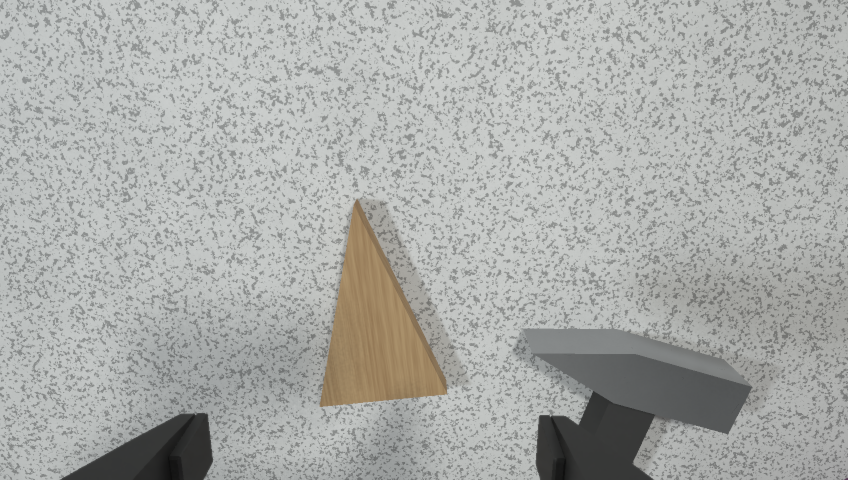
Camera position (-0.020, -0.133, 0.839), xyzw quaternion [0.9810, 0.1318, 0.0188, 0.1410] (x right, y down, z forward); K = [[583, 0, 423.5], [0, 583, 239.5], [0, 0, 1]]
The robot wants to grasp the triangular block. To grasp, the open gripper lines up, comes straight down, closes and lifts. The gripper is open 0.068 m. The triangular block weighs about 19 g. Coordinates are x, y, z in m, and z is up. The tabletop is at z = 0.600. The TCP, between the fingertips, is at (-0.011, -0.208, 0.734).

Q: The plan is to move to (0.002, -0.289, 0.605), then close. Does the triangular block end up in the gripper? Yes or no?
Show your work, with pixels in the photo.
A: Open fingertips: (307, 422) and (455, 422)
Their height above the table: 0.005 m
Way in: clear.
Between the pads: nothing. They close 0.006 m to the side of it.
Answer: No

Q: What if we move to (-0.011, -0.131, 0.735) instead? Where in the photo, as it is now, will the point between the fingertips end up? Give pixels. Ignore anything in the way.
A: (482, 66)

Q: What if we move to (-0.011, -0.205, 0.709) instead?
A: (385, 367)

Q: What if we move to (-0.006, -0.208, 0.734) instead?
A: (396, 443)

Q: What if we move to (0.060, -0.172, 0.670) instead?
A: (640, 267)

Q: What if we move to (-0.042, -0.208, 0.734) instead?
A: (226, 403)

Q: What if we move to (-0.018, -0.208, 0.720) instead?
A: (349, 394)
